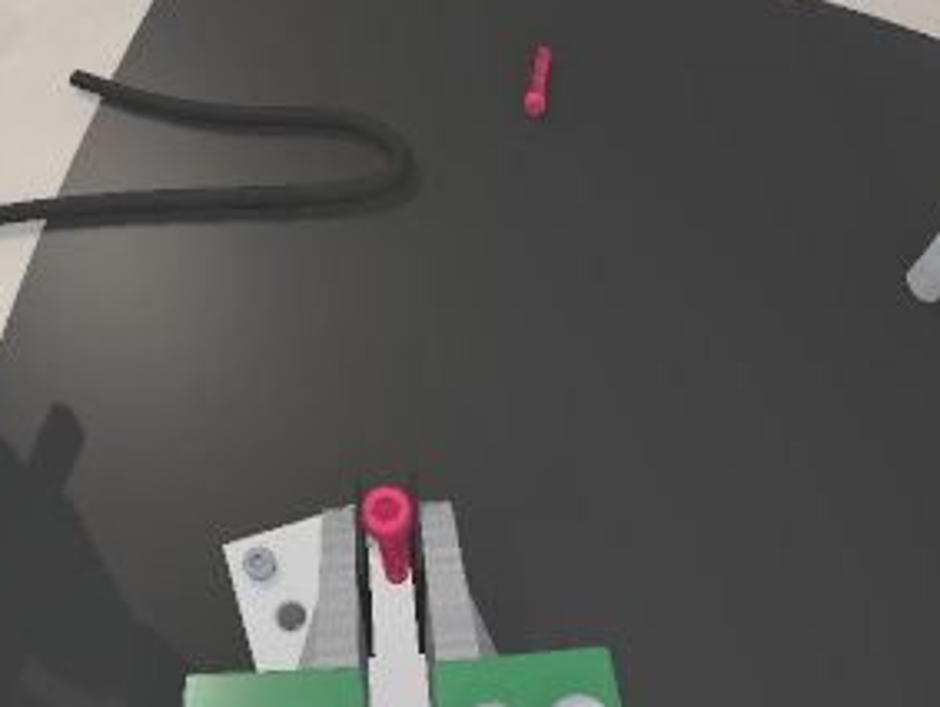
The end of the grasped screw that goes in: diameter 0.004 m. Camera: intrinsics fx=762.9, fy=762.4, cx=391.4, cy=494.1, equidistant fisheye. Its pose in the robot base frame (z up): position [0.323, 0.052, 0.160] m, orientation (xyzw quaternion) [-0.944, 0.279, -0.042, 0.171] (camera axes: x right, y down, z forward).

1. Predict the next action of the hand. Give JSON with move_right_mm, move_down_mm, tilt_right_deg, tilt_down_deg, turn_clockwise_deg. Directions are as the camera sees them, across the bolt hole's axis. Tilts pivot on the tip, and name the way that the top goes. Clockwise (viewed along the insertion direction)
{"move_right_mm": -18.2, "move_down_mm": 5.3, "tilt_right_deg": 2, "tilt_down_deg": 0, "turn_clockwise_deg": 0}

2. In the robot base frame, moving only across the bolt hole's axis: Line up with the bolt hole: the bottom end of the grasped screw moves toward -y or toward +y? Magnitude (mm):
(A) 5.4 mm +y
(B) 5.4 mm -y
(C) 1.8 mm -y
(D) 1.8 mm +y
A

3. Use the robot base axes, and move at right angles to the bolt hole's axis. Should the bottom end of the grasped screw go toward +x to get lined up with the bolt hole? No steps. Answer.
No

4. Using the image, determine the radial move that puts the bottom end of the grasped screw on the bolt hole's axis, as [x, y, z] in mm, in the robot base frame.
[-18.1, 5.4, 0.0]

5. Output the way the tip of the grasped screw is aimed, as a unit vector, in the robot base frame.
[0.03, -0.01, -1.00]

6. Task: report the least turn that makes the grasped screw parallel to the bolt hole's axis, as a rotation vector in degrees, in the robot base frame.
[1, 2, 0]

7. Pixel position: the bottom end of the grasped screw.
[397, 572]

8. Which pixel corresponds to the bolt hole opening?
[291, 616]

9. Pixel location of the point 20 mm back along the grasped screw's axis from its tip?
[390, 536]

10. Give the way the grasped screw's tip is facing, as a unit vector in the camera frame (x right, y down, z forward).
[0.05, 0.34, 0.94]

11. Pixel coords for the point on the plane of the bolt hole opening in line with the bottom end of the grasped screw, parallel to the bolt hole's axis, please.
[397, 586]

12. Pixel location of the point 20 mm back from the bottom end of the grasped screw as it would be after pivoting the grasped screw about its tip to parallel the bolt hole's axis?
[395, 535]

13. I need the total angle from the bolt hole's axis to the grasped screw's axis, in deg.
2
